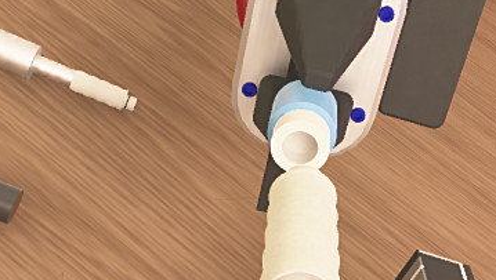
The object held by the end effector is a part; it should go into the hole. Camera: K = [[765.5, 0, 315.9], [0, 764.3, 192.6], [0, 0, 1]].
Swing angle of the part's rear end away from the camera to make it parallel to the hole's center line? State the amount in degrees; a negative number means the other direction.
-1
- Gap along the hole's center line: 41.6 mm
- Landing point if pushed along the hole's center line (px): [313, 96]
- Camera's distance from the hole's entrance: 17.7 cm
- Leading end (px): [303, 182]
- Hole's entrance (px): [300, 147]
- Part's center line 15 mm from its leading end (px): [301, 227]
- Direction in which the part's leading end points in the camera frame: [0.00, -0.49, 0.87]
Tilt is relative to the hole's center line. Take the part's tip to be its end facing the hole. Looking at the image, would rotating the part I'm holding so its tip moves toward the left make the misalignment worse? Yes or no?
Yes
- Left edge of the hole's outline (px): [281, 145]
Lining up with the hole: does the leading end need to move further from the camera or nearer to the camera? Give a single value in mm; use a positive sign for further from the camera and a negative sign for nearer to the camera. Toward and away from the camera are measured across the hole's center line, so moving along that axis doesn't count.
13.0
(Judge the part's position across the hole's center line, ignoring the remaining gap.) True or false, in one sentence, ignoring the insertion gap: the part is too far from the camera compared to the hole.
False, it is not too far from the camera.
